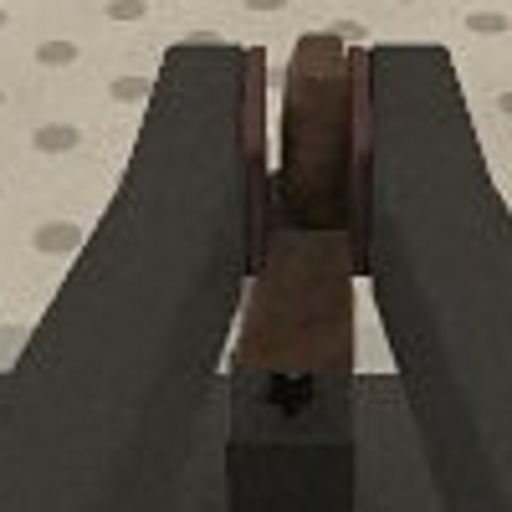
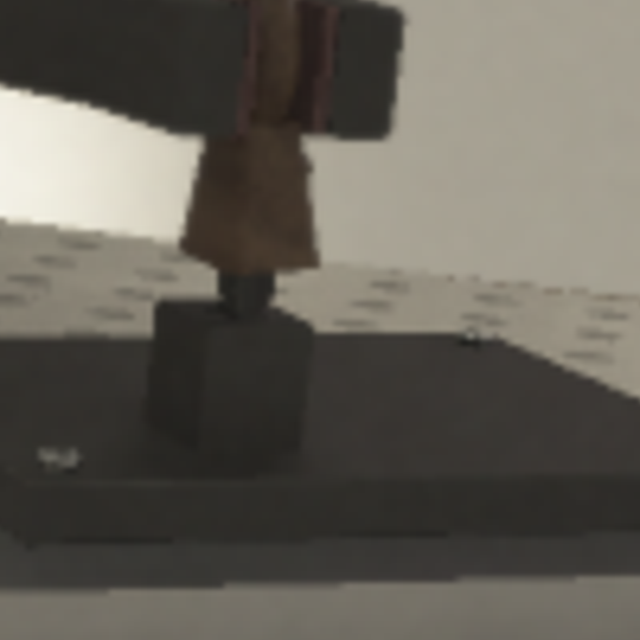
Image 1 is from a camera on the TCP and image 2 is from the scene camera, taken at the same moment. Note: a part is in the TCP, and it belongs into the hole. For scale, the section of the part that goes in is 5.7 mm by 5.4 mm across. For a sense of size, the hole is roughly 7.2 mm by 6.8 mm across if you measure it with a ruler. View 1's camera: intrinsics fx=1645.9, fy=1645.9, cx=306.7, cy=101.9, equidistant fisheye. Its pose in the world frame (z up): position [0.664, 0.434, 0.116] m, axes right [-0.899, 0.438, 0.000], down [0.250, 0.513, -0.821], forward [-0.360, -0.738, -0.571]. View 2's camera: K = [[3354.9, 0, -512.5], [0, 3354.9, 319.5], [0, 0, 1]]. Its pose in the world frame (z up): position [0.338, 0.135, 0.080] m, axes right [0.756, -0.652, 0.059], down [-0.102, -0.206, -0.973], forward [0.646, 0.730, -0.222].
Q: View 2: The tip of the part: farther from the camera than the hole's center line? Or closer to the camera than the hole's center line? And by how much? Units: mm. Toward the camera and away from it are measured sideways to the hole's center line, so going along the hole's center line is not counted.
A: 2 mm closer
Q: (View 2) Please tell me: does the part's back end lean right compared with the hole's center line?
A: no
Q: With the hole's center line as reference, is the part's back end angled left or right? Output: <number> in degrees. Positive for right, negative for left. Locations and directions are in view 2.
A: -4
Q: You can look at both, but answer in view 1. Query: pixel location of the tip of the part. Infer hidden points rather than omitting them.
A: [292, 369]
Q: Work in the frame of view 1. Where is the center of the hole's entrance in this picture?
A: [290, 391]
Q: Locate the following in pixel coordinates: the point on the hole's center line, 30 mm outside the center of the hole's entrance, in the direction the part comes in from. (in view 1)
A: [288, 126]
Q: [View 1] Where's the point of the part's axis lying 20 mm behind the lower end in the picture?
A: [307, 201]
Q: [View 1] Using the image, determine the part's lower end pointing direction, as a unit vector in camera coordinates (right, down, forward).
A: [-0.07, 0.82, 0.57]
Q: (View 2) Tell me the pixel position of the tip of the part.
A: [245, 313]
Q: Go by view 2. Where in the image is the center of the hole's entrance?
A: [234, 310]
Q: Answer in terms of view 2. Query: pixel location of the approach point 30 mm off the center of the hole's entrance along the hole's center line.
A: [267, 19]
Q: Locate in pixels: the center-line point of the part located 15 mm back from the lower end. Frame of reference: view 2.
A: [252, 168]
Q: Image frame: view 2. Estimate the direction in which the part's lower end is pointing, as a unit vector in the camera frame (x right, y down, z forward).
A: [0.01, 0.97, 0.24]
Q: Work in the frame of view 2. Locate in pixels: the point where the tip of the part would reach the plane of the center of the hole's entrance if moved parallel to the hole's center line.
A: [245, 316]
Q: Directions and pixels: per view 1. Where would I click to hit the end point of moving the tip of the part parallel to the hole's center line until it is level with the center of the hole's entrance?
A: [292, 371]
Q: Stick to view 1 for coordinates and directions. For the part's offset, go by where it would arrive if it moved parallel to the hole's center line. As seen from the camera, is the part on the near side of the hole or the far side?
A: far
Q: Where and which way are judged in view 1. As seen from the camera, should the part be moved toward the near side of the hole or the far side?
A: near
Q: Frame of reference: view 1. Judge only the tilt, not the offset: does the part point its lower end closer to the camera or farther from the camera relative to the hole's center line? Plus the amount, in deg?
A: 0 degrees
